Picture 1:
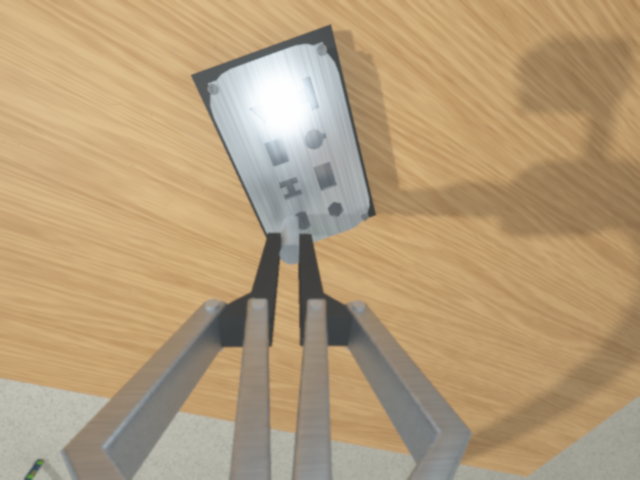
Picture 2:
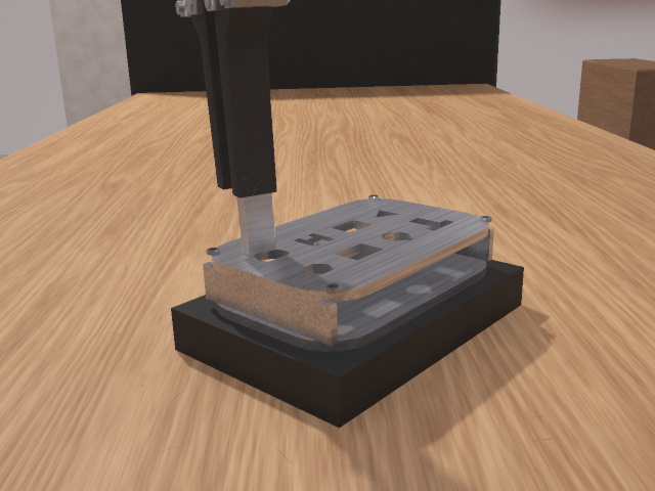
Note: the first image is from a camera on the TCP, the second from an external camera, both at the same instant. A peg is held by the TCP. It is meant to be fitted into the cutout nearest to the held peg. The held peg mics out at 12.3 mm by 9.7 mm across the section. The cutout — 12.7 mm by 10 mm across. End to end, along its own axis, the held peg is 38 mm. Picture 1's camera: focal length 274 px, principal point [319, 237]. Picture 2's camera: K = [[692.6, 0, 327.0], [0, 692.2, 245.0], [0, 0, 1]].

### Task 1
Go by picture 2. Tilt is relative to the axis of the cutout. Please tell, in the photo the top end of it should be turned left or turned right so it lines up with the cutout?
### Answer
right
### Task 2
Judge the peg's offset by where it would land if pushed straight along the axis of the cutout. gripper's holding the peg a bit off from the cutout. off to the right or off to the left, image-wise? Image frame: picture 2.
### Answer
to the left
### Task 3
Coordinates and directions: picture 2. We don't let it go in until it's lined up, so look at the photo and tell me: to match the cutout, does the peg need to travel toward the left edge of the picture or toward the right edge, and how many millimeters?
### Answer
Toward the right edge, 4.4 mm
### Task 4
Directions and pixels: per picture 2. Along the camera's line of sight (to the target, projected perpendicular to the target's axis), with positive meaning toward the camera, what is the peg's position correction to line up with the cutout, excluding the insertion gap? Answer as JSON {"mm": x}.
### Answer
{"mm": 5.3}
